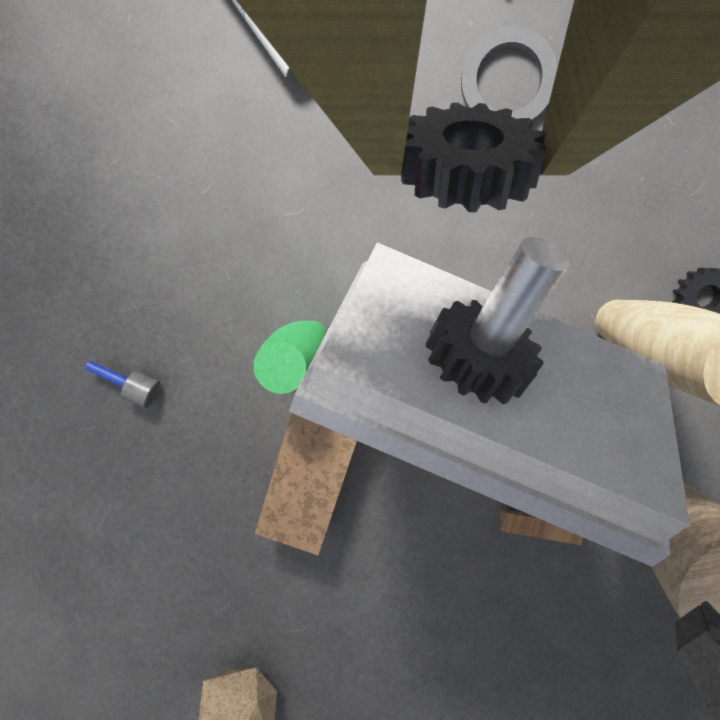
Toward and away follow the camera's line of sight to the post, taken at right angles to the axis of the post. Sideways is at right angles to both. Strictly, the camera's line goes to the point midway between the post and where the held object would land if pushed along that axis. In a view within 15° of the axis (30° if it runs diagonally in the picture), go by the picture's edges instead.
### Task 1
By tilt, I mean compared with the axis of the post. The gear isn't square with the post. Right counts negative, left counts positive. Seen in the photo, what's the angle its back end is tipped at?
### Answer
14°
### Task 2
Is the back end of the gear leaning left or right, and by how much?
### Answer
Left, 14°
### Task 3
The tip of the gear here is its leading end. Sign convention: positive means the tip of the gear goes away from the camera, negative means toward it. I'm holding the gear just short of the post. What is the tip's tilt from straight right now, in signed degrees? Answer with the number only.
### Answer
8
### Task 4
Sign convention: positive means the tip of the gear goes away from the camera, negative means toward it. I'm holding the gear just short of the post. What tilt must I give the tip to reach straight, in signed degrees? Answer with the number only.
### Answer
-8
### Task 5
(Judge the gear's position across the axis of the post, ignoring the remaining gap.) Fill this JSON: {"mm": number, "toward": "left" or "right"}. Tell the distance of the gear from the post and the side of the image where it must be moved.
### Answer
{"mm": 20.4, "toward": "right"}
